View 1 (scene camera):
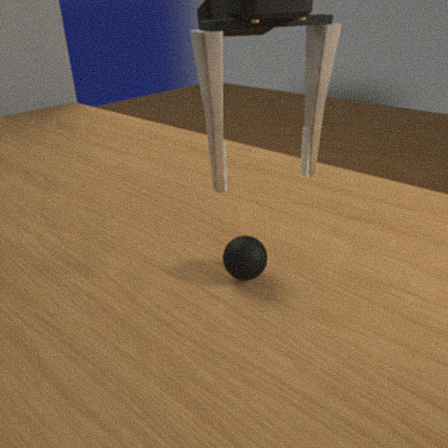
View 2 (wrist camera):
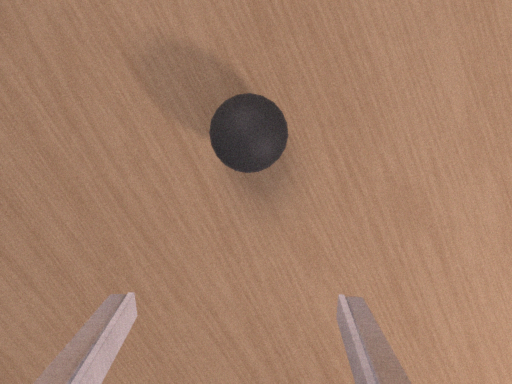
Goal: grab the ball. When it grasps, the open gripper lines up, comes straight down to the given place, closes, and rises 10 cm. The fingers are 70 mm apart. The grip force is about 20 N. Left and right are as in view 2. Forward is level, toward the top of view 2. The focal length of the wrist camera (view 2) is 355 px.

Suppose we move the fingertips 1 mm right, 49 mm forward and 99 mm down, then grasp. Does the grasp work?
Yes.
